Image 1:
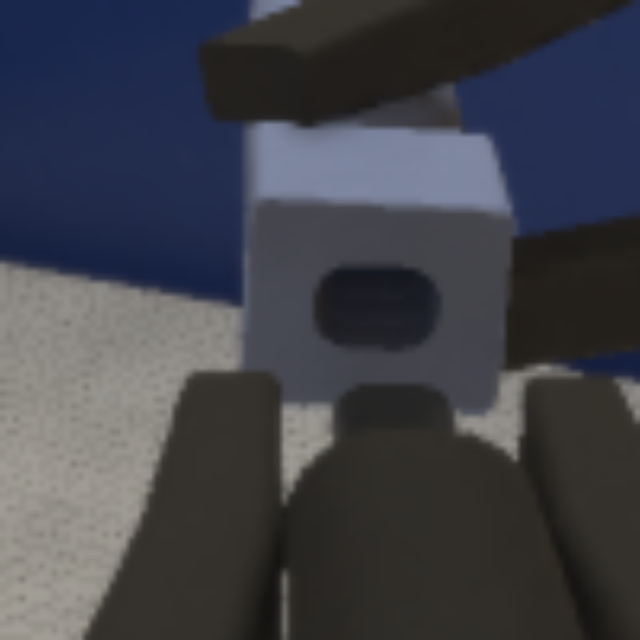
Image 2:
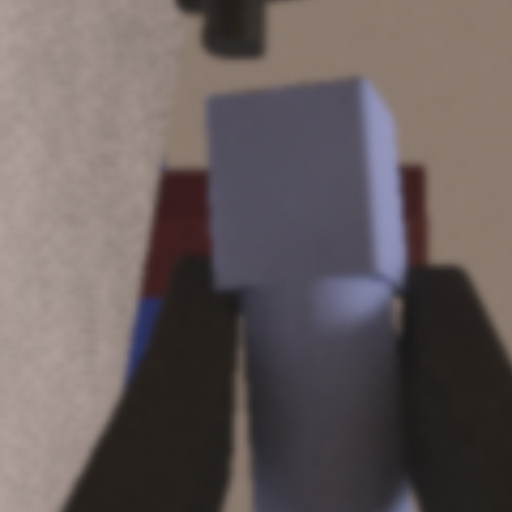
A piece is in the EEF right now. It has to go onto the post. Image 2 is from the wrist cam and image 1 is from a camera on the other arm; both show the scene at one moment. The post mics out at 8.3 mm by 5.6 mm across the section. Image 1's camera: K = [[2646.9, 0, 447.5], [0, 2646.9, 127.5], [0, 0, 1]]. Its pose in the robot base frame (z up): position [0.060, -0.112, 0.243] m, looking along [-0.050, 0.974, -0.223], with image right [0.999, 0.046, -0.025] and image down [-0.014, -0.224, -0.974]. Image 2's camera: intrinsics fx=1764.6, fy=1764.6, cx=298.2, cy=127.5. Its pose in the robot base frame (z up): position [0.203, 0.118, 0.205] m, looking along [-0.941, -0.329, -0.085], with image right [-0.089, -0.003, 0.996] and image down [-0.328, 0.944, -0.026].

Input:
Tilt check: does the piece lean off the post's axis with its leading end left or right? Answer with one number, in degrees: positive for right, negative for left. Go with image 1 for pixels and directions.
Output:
-1
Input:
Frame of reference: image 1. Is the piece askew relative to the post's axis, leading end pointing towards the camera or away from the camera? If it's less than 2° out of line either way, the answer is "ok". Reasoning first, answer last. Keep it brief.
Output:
Leading end at (376, 307)
30 mm back along its center line: (361, 175)
If it were straight, that would be at (359, 214)
The difference has a component of 38.6 px towards the camera
At about 12.33 px/mm, that's 38.6 / 12.33 = 3.1 mm
Its tail end leans asin(3.1 / 30) = 6° that way, so its leading end points away from the camera
Answer: Away
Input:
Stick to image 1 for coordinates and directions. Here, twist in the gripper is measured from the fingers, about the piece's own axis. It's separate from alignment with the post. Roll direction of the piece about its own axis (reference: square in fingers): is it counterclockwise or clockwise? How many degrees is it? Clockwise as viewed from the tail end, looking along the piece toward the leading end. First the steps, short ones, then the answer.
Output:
Across its leading end, its midline runs from (245, 300) to (506, 315)
Square in the fingers, that would run from (247, 330) to (505, 284)
So it's rolled about 14° counterclockwise
Answer: Counterclockwise, 14°
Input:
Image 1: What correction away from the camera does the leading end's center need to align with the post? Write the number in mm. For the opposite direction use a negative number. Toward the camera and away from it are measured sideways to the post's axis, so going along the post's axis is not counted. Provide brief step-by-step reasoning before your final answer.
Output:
Image 1: leading end at (376, 307), post at (392, 424)
Image 2: leading end at (301, 107), post at (233, 49)
Let g be the gap along the axis, d the offset away from image 1's camera, and s the offset to the right in image 1
s ≈ 0.4 mm
In image 1 it looks 8.0 mm out along the axis: 0.29 g - 0.96 d = 8.0
In image 2 it looks 5.2 mm out along the axis: 0.97 g - 0.25 s = 5.2
Solving: g = 5.5 mm, d = -6.7 mm
Answer: 6.7
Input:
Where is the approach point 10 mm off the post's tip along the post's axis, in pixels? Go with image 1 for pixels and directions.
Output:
(385, 383)
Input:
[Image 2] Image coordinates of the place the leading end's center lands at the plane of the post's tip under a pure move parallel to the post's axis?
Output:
(303, 51)
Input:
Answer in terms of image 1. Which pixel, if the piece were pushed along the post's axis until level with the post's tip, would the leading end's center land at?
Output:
(380, 328)
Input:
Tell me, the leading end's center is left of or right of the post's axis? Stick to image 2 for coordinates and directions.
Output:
Right
